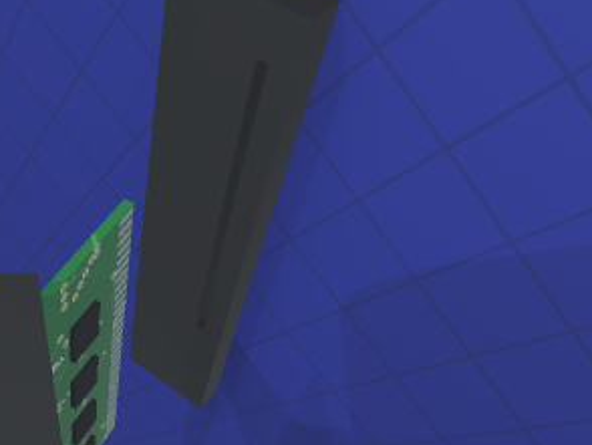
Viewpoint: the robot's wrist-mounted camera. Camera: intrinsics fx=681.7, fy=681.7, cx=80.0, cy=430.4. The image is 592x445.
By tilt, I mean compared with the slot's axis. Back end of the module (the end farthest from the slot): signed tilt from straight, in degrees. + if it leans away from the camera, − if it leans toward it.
-4°

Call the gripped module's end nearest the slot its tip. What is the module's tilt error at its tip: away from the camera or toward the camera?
The tip is off by 4° away from the camera.

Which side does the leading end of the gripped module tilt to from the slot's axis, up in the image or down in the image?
up

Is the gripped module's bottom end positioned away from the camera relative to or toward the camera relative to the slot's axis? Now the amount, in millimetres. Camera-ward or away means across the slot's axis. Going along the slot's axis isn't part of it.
away, 4.7 mm

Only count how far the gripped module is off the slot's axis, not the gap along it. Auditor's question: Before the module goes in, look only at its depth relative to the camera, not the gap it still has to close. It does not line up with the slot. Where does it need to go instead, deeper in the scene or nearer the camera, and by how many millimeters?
Nearer the camera, 4.7 mm

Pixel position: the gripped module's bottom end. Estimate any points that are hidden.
(119, 338)

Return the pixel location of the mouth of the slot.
(223, 222)

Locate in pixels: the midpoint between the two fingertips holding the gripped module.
(34, 424)

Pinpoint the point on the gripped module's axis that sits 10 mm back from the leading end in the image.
(89, 375)

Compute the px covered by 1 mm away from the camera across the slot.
3.6

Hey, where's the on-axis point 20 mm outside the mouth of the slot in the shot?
(159, 282)

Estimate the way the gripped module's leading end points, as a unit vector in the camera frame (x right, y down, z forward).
[0.56, -0.73, 0.40]

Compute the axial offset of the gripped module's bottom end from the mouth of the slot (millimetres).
31.3 mm

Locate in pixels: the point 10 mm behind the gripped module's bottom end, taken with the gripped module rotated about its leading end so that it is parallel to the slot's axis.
(83, 372)

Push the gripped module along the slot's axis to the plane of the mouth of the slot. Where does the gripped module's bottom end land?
(219, 242)
